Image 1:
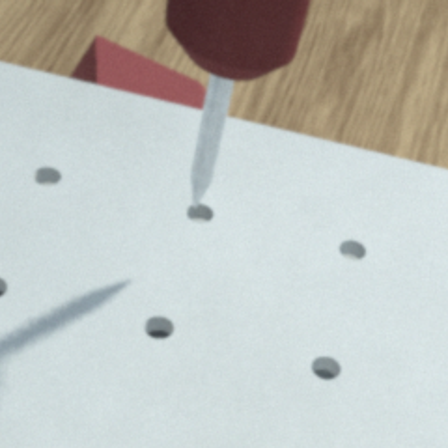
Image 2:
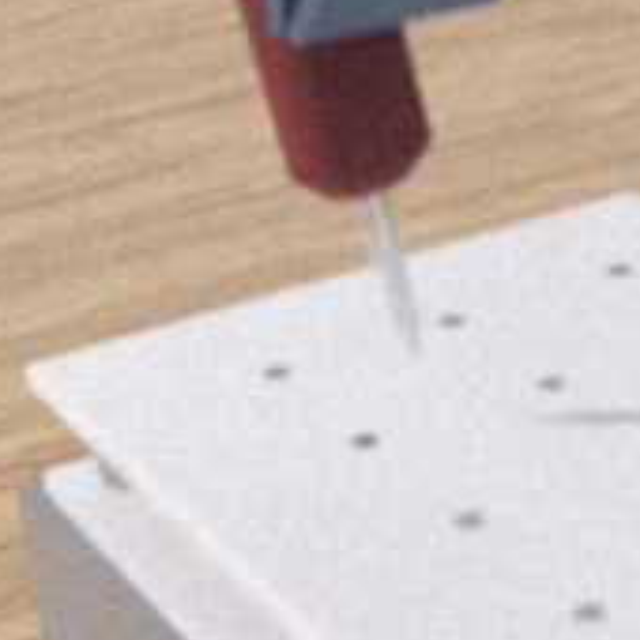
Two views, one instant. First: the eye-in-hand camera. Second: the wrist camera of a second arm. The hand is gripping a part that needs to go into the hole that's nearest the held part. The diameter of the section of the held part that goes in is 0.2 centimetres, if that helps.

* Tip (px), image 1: [195, 206]
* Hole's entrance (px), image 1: [199, 213]
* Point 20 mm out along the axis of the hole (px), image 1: [214, 12]
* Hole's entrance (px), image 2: [367, 440]
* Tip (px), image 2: [417, 360]
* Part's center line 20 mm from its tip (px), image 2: [344, 98]
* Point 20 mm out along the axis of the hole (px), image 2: [339, 178]
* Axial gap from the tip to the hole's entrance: 5 mm
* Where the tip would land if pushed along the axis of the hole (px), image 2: [423, 420]
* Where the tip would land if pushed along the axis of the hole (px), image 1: [192, 247]
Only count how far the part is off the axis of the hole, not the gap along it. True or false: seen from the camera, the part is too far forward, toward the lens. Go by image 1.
True
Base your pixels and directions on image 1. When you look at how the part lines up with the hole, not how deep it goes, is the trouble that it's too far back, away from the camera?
No
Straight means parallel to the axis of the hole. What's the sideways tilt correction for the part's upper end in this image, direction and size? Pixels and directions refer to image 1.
Left, 7°
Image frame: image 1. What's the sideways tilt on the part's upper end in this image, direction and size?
Right, 7°
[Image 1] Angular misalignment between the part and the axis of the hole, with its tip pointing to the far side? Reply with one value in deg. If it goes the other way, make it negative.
-6
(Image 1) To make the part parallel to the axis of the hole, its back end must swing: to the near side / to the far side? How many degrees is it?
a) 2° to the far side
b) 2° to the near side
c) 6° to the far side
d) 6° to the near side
d
